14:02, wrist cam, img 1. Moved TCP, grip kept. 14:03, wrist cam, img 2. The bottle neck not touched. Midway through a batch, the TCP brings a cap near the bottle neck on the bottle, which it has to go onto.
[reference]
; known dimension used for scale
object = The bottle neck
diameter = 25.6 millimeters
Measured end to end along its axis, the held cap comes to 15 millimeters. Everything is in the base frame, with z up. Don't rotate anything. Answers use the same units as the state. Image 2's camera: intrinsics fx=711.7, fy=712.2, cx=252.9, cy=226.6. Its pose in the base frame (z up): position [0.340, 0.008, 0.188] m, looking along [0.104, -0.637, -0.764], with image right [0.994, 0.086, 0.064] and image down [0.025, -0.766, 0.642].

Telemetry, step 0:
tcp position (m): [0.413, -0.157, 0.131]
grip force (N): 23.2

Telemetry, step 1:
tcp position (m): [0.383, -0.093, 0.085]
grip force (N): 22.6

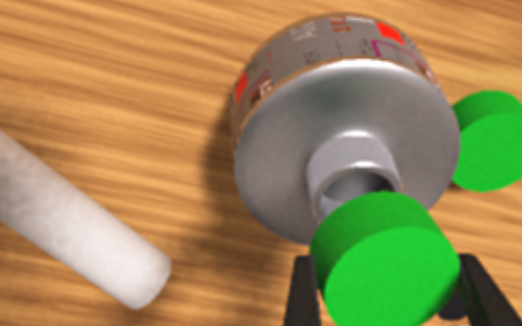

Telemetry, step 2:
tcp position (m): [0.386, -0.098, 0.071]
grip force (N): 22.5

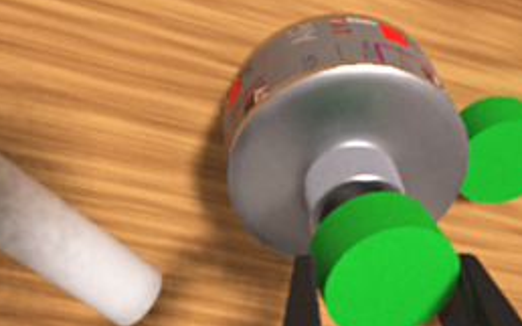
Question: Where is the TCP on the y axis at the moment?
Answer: -0.098 m

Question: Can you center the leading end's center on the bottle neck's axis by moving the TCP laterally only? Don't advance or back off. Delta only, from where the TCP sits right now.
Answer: [0.001, -0.003, 0.000]
